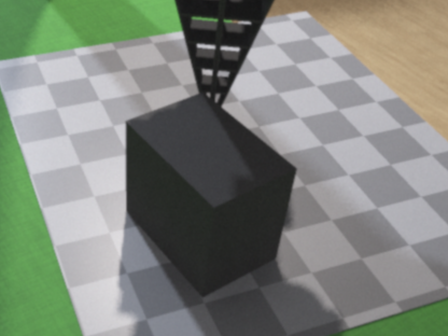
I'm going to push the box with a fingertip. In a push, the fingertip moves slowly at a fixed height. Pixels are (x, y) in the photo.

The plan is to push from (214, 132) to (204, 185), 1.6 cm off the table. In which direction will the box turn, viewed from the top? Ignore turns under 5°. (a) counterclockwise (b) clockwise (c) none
a
